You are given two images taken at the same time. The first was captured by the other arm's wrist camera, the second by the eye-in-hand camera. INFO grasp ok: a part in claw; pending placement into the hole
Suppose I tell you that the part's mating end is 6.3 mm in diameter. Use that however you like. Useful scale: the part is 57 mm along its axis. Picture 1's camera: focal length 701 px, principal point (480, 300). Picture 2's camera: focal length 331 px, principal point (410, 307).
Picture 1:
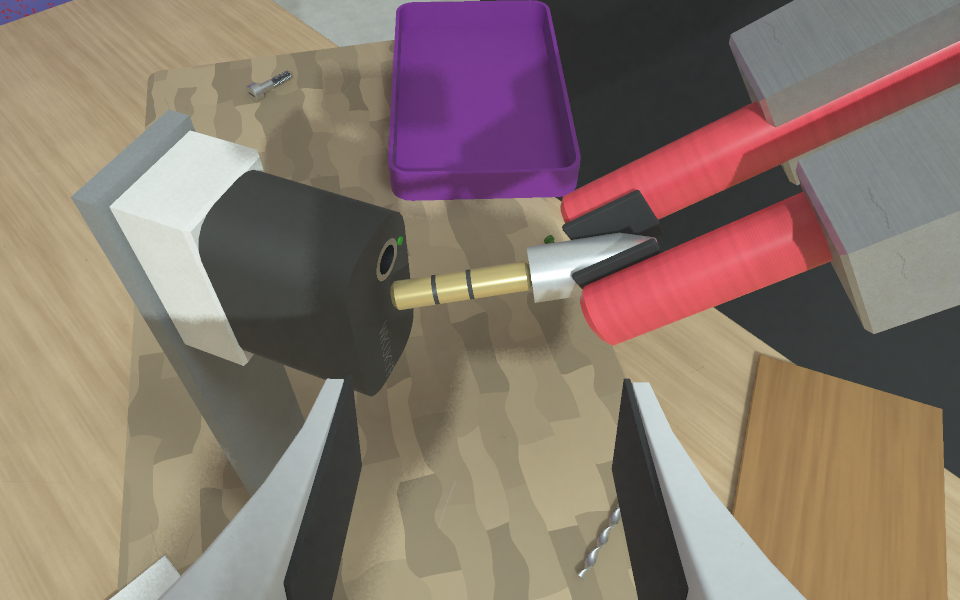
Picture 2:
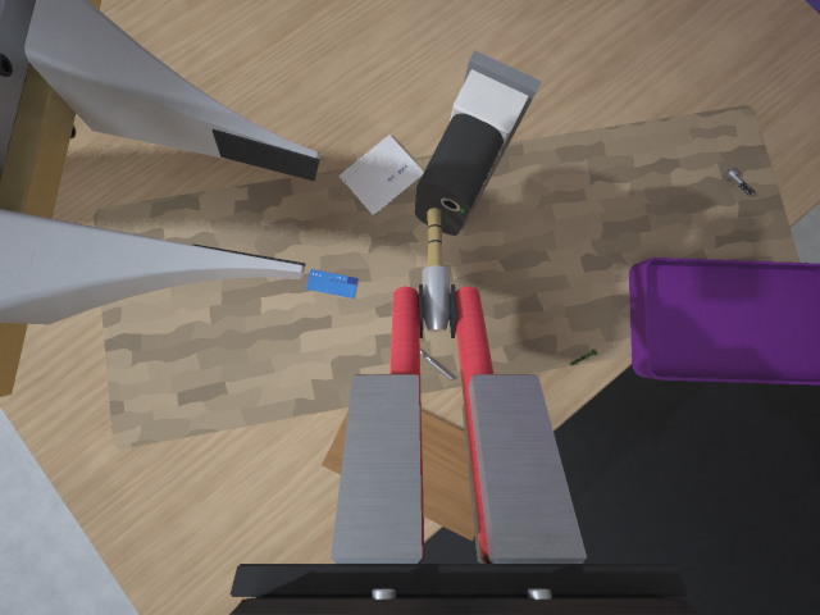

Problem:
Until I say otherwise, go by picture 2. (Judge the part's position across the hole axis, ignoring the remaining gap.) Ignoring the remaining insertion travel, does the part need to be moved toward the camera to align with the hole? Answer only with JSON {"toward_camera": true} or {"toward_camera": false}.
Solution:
{"toward_camera": true}
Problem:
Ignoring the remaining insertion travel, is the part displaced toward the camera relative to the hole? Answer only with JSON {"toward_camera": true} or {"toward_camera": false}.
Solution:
{"toward_camera": false}
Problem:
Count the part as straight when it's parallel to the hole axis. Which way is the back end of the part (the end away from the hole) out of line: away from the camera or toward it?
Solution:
Toward it
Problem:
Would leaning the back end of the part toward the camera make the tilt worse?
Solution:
Yes
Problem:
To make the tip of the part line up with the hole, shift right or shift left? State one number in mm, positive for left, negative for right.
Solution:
-5.4
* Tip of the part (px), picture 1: (392, 296)
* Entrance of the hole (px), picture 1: (386, 259)
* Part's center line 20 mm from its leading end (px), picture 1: (484, 282)
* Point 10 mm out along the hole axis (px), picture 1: (428, 272)
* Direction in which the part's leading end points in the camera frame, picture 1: [-0.99, 0.15, 0.07]
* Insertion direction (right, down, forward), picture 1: [-0.93, -0.30, 0.23]
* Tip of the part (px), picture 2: (434, 210)
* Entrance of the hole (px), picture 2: (450, 204)
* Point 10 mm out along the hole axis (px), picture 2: (440, 223)
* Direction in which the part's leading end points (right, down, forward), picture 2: [0.00, -0.97, 0.25]
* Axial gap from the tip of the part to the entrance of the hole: 3.9 mm
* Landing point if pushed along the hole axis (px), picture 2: (437, 203)
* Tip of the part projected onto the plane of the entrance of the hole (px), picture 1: (376, 291)
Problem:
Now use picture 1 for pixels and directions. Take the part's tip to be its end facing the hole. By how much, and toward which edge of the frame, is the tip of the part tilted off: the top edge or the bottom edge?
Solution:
26° toward the bottom edge
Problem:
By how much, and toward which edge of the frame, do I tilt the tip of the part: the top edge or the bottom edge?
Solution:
26° toward the top edge
